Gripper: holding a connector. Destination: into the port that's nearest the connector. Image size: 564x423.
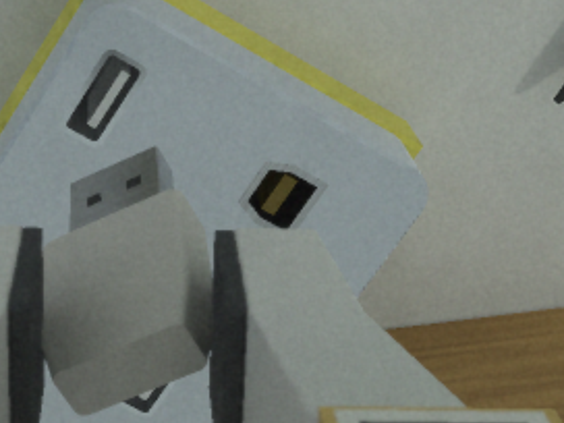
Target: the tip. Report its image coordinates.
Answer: (121, 176)
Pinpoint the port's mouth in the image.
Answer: (103, 98)
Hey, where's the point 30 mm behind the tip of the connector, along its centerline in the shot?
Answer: (128, 351)
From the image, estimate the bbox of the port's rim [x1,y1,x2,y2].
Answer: [64, 53, 142, 143]
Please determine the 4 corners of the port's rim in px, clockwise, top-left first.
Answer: (110, 53), (142, 71), (96, 143), (64, 125)
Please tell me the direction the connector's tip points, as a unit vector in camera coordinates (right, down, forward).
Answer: [-0.03, -0.46, 0.89]
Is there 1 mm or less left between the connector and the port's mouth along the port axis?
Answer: No
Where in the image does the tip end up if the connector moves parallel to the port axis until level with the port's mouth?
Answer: (119, 107)
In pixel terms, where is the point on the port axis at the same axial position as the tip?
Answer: (102, 166)
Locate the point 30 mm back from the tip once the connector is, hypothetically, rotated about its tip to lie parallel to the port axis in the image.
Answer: (125, 308)
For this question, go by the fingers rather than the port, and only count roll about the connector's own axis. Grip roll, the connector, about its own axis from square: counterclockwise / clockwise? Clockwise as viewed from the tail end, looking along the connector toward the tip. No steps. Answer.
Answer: Counterclockwise
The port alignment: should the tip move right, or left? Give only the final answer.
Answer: Left
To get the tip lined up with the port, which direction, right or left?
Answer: Left
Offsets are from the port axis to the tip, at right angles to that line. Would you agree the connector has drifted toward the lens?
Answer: No
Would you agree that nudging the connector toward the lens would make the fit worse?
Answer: No
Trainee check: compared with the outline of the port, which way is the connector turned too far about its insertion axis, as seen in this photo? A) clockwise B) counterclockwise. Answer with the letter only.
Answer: A
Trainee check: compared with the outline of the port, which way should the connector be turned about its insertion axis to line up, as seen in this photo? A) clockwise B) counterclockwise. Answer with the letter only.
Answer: B
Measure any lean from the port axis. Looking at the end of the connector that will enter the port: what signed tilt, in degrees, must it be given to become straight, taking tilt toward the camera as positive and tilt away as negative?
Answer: -10°
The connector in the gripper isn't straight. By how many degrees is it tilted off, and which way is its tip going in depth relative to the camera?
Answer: 10°, tip toward the camera
